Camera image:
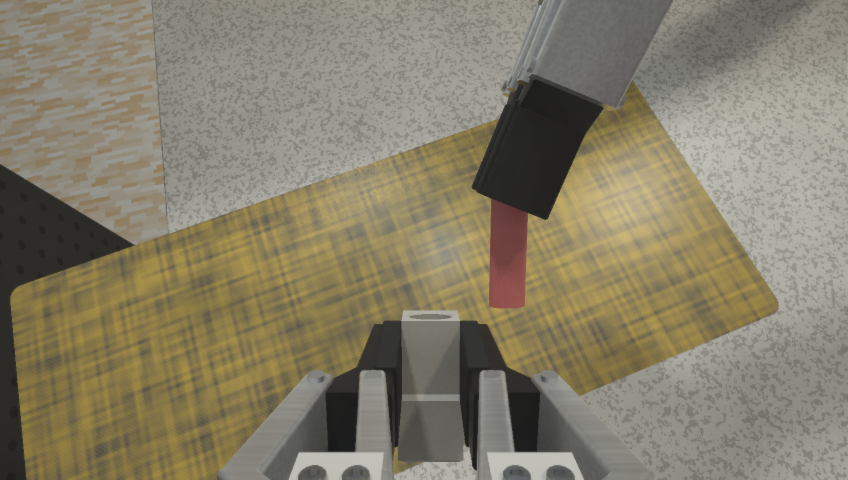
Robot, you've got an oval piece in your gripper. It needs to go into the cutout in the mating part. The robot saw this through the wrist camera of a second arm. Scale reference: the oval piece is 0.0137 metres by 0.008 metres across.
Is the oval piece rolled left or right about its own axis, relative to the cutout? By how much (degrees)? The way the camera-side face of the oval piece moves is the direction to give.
right, 5°
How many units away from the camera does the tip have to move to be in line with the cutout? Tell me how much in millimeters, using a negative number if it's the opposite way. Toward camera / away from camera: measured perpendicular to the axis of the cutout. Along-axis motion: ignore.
-15
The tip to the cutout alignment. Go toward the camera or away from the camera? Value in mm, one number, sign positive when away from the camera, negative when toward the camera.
-15
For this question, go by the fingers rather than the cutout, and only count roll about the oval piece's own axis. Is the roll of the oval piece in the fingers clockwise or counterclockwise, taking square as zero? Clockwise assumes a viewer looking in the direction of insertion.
counterclockwise
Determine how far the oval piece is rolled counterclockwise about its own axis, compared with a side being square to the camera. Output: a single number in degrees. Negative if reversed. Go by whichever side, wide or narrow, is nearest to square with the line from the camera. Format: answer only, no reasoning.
+15
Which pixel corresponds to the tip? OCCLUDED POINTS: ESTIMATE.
(506, 305)
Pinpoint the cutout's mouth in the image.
(430, 315)
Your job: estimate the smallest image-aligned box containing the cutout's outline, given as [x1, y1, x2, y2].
[409, 312, 451, 319]
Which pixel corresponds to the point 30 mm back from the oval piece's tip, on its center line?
(509, 226)
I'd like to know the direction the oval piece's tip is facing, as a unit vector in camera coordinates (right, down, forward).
[0.00, 0.98, 0.18]
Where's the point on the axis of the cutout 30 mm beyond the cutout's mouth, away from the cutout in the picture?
(430, 230)
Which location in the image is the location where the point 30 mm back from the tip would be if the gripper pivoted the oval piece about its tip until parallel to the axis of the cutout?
(508, 225)
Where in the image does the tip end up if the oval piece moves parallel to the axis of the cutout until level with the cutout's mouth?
(506, 306)
